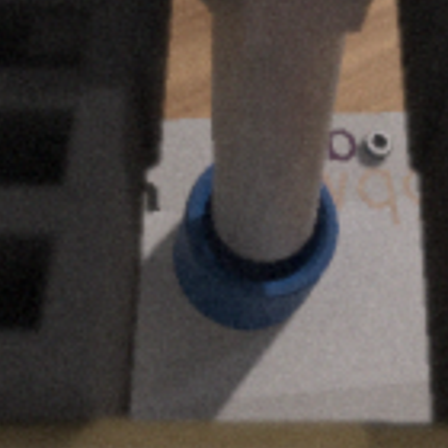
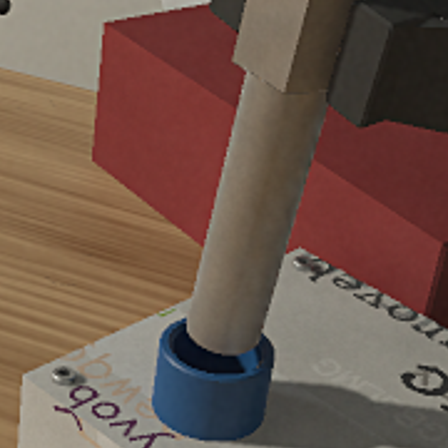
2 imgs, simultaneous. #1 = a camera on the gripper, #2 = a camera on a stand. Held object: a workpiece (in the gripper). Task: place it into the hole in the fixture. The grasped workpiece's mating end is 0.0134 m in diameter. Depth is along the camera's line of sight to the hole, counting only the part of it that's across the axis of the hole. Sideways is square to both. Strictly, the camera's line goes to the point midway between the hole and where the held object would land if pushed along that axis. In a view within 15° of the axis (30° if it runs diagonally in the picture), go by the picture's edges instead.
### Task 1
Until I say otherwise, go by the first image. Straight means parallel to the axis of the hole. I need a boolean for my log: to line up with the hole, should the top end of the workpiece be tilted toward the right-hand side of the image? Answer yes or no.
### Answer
yes
